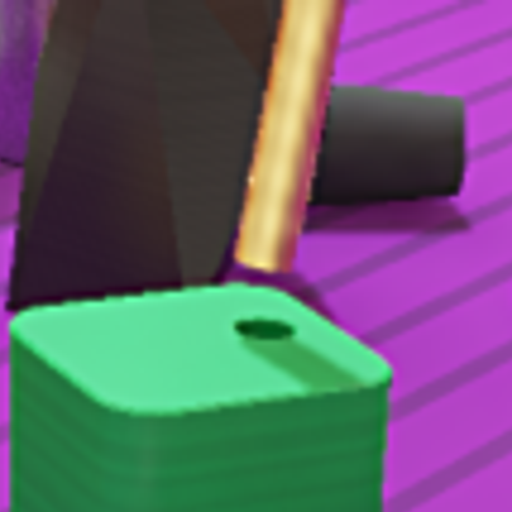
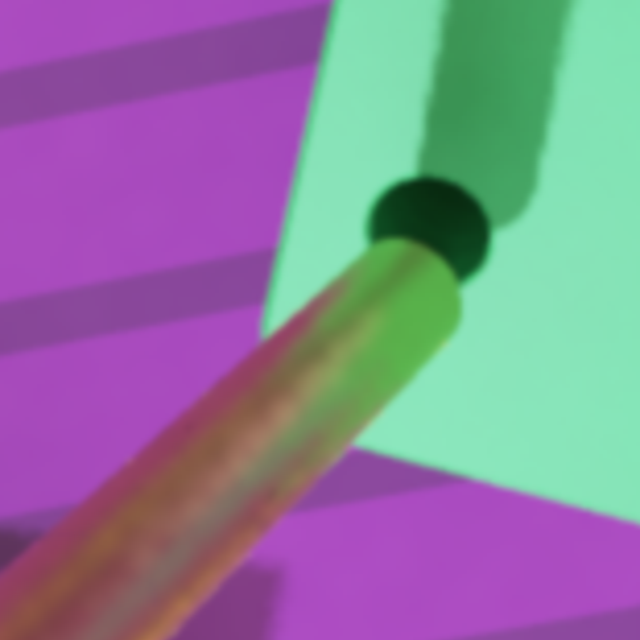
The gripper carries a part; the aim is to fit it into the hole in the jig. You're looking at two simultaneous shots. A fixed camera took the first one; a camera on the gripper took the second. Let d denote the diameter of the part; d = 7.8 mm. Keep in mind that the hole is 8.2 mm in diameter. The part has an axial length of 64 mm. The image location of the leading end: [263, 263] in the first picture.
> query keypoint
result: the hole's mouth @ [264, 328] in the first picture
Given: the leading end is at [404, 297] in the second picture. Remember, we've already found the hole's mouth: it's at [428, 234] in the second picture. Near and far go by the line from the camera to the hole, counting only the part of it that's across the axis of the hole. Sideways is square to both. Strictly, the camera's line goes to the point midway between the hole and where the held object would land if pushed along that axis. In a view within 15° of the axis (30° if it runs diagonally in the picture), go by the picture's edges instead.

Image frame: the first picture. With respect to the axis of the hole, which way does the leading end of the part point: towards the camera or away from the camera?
towards
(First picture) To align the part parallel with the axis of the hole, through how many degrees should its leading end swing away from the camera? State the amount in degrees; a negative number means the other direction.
8
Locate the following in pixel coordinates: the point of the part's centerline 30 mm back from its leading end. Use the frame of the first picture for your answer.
[311, 22]
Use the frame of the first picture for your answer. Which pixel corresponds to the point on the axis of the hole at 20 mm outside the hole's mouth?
[272, 174]
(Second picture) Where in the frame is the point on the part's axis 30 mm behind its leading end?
[128, 565]
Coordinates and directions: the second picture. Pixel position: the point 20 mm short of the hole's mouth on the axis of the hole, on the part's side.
[342, 386]
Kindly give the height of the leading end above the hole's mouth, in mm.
8.7 mm
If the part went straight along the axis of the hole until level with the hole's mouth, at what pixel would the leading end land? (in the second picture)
[438, 236]
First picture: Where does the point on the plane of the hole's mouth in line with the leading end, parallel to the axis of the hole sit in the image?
[260, 328]
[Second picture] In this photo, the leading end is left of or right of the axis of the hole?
right
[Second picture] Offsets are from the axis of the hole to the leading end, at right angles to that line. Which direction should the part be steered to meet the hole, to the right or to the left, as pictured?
It should be steered to the left.
